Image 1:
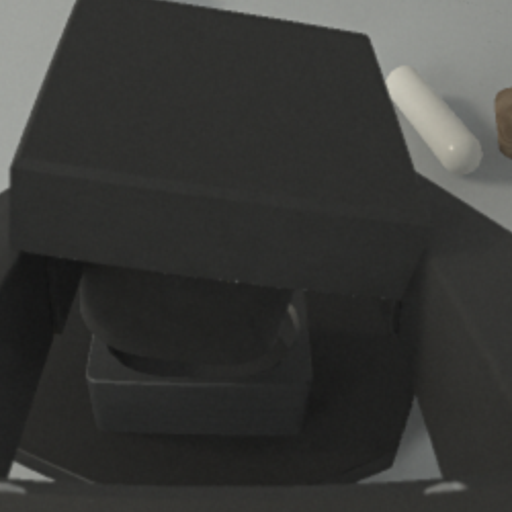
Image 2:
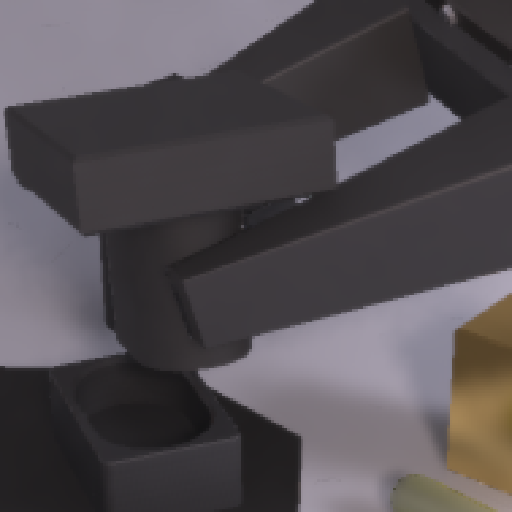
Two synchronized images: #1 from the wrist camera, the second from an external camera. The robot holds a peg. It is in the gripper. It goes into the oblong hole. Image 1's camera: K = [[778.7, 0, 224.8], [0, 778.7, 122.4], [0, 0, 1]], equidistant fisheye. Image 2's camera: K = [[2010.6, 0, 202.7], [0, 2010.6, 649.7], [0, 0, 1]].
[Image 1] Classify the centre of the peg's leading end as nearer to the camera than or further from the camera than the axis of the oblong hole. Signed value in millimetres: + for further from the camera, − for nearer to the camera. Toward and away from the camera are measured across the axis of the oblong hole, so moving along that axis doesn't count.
-9
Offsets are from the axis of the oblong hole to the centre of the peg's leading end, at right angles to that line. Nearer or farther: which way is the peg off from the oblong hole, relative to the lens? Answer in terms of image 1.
Nearer
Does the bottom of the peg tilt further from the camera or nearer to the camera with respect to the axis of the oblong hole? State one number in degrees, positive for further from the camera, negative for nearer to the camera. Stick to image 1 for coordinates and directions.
1
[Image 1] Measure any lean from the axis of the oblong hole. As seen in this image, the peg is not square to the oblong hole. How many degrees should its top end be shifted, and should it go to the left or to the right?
10 degrees, to the left
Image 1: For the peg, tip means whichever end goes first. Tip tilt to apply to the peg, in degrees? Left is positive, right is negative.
-10°
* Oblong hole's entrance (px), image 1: x=200, y=325
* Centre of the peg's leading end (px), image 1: x=181, y=309
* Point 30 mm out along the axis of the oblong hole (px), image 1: x=197, y=214
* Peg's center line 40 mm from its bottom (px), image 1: x=217, y=134
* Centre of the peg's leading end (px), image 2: x=183, y=342
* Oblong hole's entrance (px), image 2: x=142, y=400
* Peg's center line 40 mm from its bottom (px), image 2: x=166, y=156
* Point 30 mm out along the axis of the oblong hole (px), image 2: x=135, y=276
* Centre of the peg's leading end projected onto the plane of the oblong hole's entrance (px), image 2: x=185, y=399
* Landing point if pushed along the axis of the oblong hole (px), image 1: x=183, y=358
